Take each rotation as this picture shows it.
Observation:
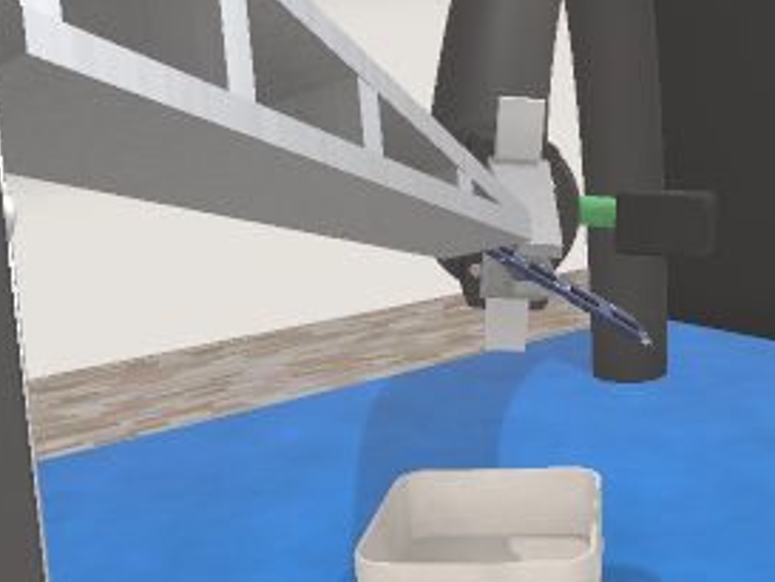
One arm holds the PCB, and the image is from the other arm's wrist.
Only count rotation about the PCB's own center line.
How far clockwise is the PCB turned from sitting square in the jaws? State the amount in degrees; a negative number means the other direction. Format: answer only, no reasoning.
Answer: 25.1
